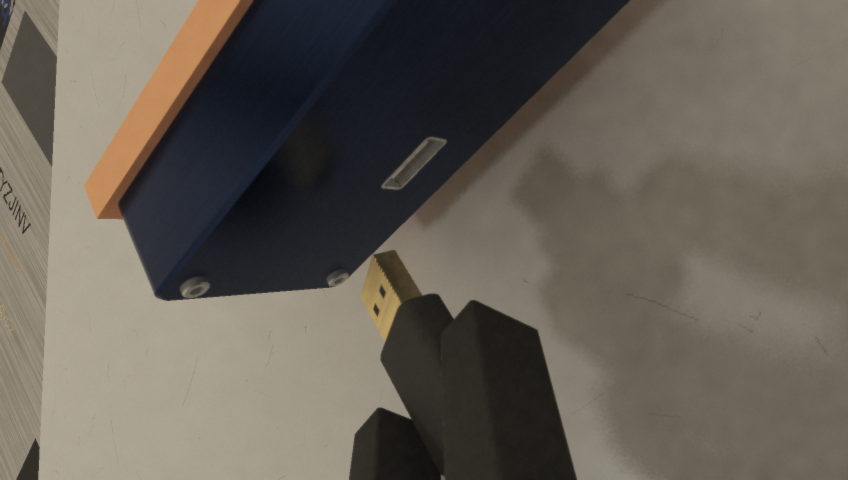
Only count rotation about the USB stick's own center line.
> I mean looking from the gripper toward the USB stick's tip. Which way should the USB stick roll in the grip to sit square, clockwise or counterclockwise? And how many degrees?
clockwise, 20°
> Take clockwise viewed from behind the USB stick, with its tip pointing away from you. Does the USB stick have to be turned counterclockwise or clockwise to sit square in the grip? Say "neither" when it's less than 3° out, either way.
clockwise
